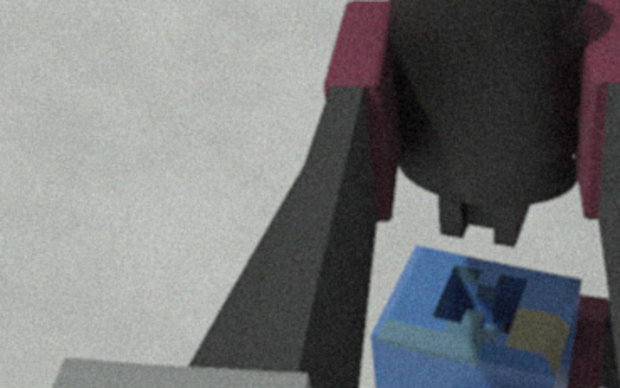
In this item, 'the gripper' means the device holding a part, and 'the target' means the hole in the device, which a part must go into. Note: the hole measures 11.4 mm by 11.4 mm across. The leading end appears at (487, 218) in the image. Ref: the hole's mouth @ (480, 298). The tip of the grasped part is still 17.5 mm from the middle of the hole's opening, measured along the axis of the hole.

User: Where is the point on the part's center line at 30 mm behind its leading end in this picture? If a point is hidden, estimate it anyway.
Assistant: (484, 14)
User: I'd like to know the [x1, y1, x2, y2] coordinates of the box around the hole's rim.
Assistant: [432, 265, 527, 332]
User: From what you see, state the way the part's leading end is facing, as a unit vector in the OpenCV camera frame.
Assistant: [0.01, 0.87, 0.50]
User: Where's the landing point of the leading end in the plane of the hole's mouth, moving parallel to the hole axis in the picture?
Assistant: (483, 309)
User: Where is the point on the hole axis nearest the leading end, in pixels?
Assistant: (484, 207)
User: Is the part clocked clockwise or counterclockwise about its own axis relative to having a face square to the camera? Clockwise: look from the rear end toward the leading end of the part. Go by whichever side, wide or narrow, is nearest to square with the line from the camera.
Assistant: Clockwise
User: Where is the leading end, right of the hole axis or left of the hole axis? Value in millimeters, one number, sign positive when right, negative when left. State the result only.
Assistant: 0.5
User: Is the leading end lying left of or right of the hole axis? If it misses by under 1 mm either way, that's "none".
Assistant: none
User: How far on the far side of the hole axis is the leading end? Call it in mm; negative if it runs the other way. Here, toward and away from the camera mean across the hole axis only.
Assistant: -2.2
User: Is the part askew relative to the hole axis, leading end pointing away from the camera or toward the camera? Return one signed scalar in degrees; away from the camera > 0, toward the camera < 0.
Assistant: -1
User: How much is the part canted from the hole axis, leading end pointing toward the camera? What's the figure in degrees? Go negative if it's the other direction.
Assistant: 1
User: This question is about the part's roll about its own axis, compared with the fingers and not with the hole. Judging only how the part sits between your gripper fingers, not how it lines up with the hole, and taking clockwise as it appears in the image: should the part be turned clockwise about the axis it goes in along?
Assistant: No
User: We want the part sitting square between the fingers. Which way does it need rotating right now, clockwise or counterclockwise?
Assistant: It needs rotating counterclockwise, by 15°.
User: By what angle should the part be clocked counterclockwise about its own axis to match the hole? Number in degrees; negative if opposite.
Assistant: 0
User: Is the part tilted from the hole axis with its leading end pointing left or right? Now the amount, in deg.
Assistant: Right, 2°
